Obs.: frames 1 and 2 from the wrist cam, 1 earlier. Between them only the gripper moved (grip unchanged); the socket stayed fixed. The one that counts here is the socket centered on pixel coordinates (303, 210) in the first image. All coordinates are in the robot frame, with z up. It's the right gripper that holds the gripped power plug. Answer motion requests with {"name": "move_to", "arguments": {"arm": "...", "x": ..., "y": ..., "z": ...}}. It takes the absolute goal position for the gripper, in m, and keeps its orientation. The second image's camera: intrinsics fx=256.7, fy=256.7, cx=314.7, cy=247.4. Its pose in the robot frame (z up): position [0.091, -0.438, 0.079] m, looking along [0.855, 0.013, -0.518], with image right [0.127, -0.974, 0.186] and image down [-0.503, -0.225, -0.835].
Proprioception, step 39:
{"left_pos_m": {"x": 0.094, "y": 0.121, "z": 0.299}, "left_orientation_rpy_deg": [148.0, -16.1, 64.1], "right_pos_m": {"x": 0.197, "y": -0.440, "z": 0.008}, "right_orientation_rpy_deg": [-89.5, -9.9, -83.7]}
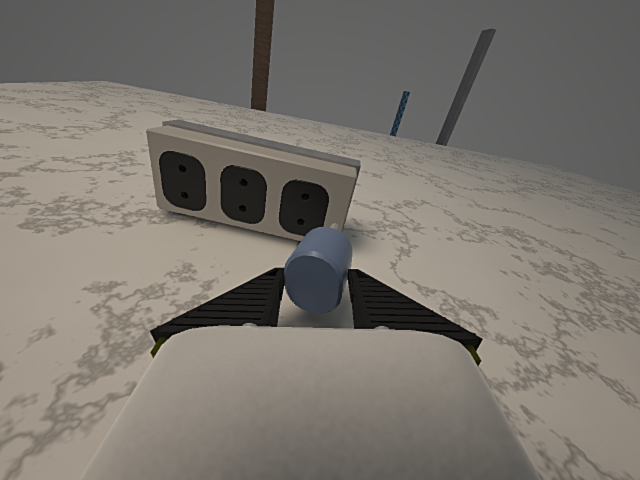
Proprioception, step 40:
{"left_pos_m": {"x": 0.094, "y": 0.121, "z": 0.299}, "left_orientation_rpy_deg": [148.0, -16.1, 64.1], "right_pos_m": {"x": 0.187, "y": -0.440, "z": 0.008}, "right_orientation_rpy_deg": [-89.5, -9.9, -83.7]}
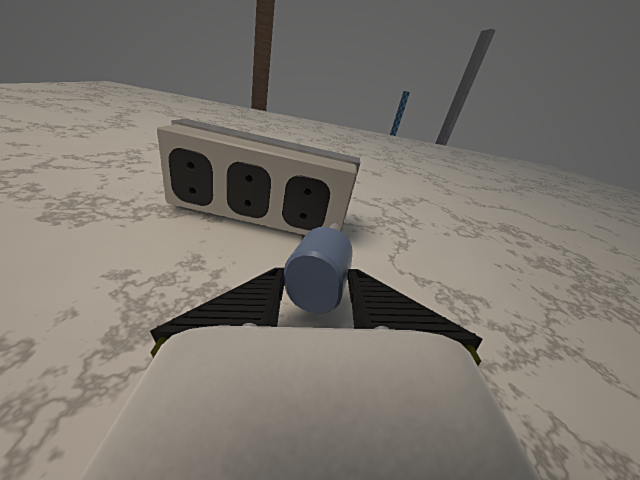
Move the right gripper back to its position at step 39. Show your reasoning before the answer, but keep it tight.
Now at {"x": 0.187, "y": -0.440, "z": 0.008}
Move by {"x": 0.010, "y": 0.000, "z": 0.000}
x: 0.187 + 0.010 = 0.197
y: -0.440 + 0.000 = -0.440
z: 0.008 + 0.000 = 0.008
=> {"name": "move_to", "arguments": {"arm": "right", "x": 0.197, "y": -0.440, "z": 0.008}}
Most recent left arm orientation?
[148.0, -16.1, 64.1]
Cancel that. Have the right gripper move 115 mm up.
{"name": "move_to", "arguments": {"arm": "right", "x": 0.187, "y": -0.440, "z": 0.123}}
